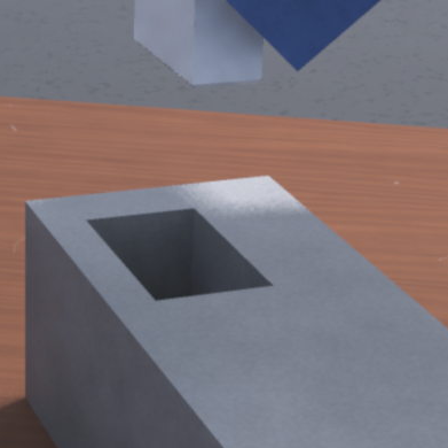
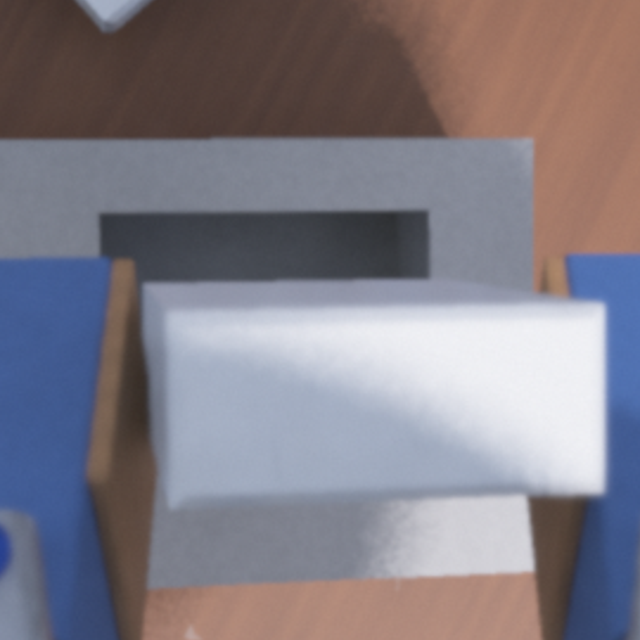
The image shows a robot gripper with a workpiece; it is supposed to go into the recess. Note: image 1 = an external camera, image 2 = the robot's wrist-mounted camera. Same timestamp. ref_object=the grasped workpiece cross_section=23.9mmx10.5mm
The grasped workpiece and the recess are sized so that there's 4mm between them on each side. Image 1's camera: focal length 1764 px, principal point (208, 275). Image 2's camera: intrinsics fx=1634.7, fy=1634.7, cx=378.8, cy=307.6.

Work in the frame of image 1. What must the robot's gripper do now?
It's lined up and straight, so guide it straight in.
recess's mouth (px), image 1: (176, 251)
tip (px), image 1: (195, 63)
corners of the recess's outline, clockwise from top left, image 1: (85, 220), (194, 208), (273, 285), (155, 300)
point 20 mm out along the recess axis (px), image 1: (180, 126)
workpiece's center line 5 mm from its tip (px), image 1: (196, 30)
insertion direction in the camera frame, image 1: [-0.04, 0.91, 0.40]
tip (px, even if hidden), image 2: (297, 347)
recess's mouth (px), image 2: (268, 306)
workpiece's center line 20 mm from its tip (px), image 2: (335, 370)
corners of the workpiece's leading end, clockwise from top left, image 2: (153, 293), (436, 288), (437, 400), (155, 408)
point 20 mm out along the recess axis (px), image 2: (291, 319)
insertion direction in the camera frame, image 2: [-0.17, -0.05, 0.98]
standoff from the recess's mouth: 29.7 mm
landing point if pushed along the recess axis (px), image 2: (261, 324)
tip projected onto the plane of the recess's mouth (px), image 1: (187, 252)
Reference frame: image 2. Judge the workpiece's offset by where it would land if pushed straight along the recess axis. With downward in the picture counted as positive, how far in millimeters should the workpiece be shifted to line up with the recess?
-1.7 mm
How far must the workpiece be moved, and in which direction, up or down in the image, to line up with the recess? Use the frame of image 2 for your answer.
1.7 mm up
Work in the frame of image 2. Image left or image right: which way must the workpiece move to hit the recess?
Image right
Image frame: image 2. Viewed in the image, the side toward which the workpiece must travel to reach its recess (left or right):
Right
